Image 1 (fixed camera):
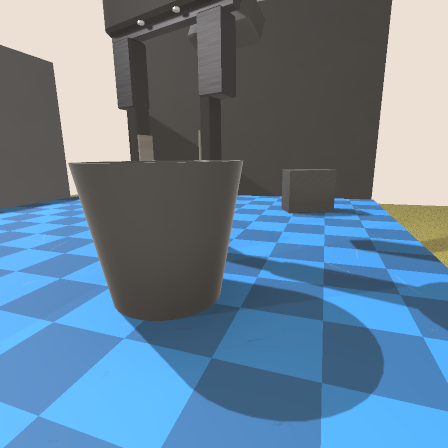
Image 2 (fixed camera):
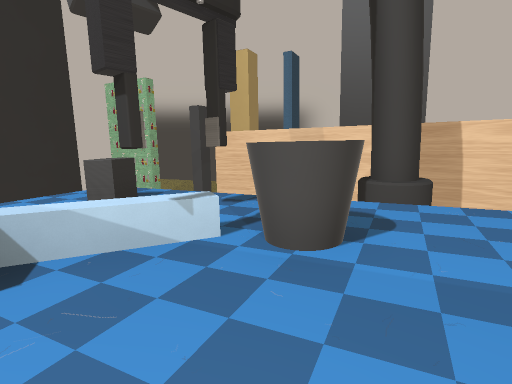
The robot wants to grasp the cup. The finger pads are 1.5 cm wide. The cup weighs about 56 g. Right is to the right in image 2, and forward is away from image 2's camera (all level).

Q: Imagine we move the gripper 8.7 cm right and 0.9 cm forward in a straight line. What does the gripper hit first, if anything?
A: The cup
